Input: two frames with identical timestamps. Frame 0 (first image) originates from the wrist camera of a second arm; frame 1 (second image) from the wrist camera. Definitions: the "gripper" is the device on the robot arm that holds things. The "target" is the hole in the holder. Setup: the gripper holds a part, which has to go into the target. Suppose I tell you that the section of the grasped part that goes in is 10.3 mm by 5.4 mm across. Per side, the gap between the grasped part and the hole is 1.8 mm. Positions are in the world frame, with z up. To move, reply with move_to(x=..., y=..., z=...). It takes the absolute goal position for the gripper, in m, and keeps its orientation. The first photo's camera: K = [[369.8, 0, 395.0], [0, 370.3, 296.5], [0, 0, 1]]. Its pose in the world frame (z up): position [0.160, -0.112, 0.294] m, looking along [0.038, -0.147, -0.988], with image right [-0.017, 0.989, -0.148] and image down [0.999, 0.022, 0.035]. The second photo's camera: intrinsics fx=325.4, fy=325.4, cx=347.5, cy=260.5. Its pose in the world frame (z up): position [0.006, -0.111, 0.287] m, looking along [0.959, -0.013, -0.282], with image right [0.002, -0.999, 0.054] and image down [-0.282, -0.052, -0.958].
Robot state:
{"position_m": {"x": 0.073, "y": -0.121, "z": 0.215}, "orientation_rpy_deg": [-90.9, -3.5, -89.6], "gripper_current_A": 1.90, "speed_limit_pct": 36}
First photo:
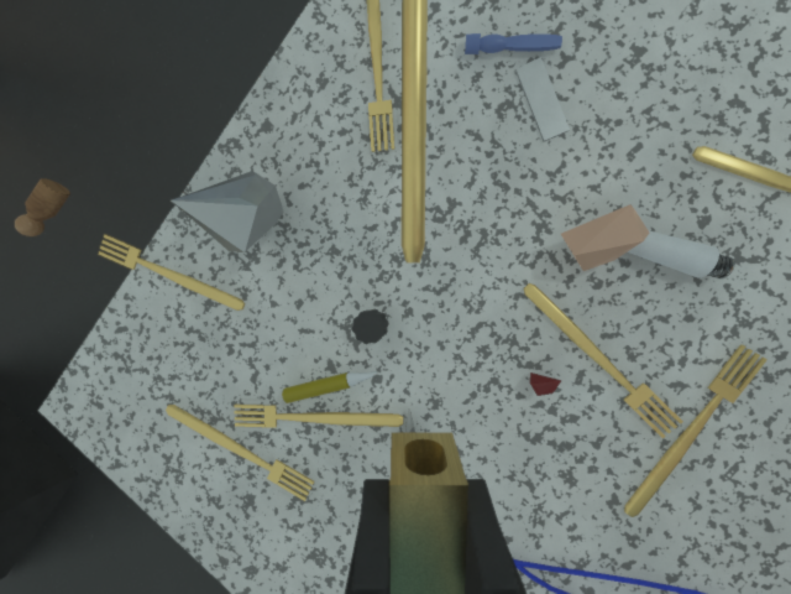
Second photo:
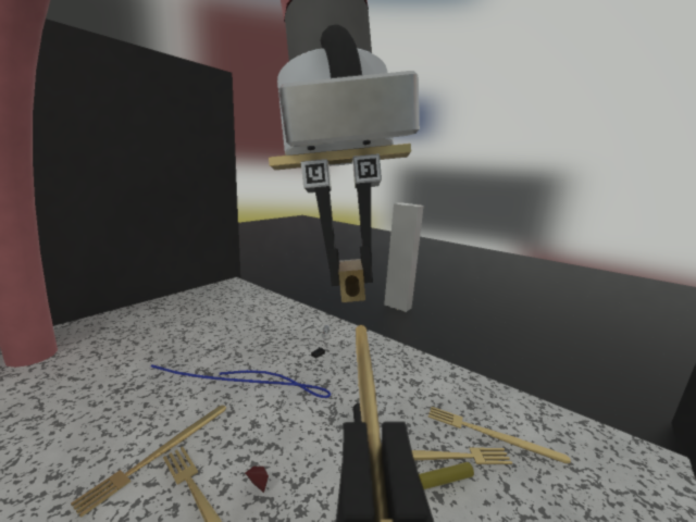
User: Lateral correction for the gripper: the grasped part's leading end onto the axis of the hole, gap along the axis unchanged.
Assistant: move_to(x=0.074, y=-0.117, z=0.228)
